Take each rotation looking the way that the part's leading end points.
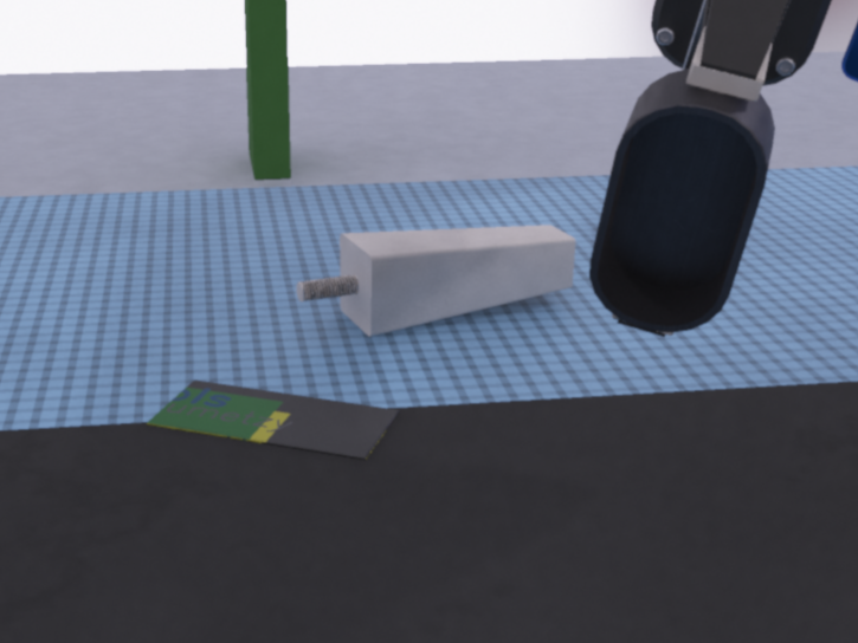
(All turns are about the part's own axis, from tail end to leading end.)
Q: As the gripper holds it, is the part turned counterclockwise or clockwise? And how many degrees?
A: Clockwise, 3 degrees
